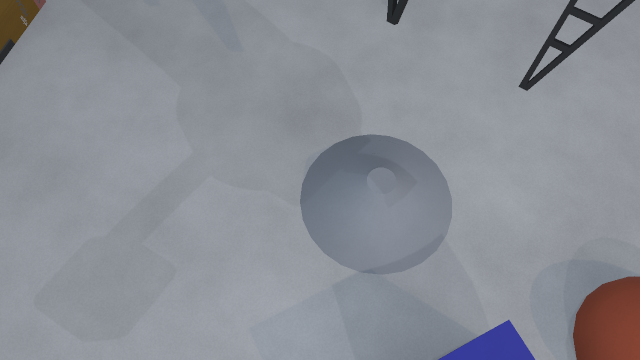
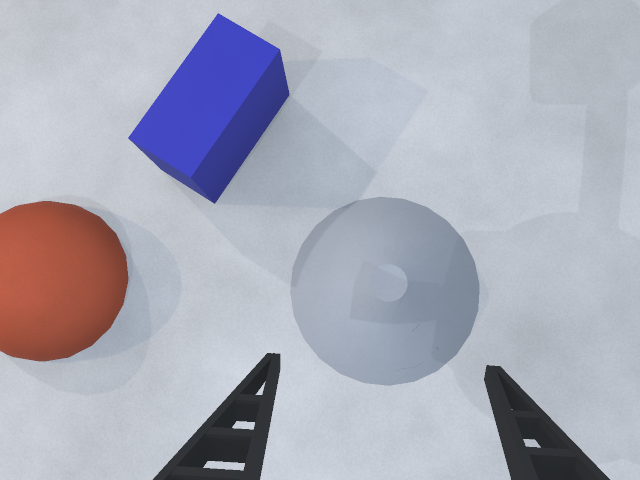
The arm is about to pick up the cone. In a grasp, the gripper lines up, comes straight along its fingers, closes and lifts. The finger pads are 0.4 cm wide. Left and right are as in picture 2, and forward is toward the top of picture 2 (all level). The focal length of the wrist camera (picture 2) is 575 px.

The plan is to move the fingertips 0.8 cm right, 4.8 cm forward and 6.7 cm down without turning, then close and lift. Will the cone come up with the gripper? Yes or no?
No
